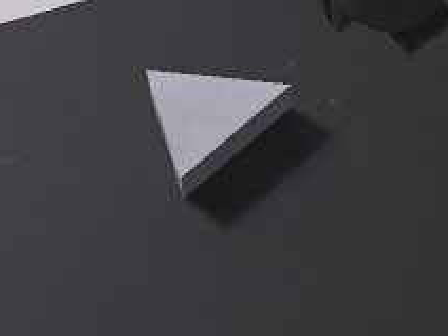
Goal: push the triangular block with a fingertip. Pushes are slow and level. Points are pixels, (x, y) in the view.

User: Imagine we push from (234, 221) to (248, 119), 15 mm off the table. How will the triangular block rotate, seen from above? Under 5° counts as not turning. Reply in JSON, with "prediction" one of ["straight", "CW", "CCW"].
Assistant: {"prediction": "CCW"}
